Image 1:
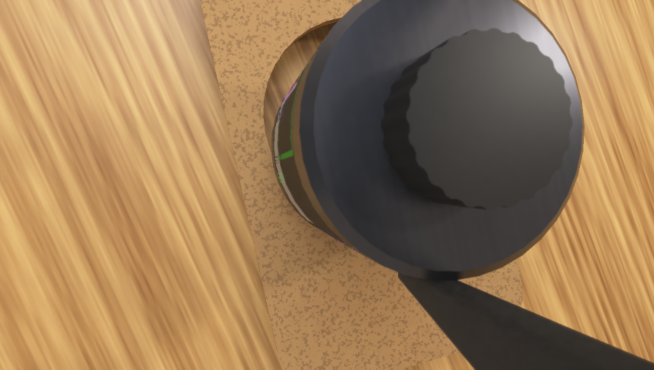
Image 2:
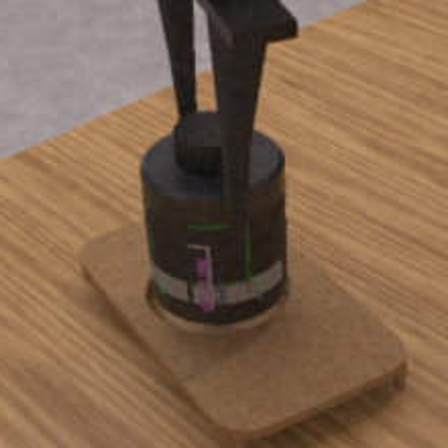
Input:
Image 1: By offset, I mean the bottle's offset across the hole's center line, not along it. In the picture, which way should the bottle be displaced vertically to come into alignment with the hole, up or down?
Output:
Up

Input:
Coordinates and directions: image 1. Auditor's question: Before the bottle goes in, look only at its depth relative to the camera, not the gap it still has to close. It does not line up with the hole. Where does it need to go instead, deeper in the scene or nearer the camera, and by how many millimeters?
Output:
Deeper in the scene, 5.3 mm

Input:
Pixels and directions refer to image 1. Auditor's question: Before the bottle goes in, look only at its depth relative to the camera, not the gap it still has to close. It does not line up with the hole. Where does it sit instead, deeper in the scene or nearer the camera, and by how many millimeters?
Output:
Nearer the camera, 5.3 mm

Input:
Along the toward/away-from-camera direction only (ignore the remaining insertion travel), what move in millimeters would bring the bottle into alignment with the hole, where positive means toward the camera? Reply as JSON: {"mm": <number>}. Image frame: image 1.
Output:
{"mm": -5.3}
